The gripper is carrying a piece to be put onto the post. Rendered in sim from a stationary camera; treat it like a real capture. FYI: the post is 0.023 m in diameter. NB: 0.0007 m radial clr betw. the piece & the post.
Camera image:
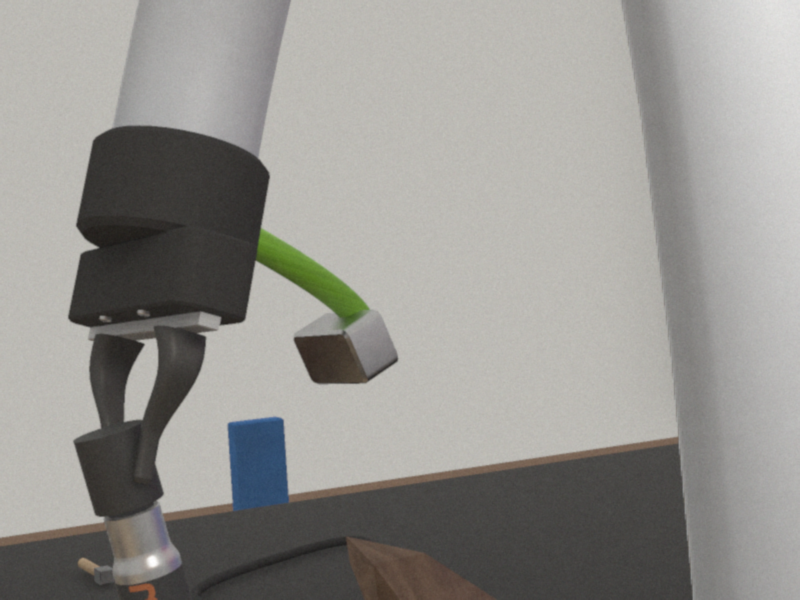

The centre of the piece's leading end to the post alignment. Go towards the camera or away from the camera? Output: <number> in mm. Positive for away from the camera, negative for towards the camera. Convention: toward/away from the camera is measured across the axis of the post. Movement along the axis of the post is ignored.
-0.7

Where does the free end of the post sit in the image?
(131, 509)

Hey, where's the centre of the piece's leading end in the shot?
(129, 504)

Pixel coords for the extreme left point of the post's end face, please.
(104, 517)

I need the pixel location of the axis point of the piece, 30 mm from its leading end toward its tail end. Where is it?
(108, 433)

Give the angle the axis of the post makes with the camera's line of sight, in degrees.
78 degrees

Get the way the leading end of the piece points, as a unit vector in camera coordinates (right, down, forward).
[0.26, 0.96, 0.10]

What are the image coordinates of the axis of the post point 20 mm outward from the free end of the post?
(118, 462)

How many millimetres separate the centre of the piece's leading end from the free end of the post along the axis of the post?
2.2 mm

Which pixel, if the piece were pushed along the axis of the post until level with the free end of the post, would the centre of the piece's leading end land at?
(131, 509)

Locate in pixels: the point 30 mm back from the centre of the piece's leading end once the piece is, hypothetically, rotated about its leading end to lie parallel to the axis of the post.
(110, 433)

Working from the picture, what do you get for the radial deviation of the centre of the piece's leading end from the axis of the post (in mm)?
0.7 mm
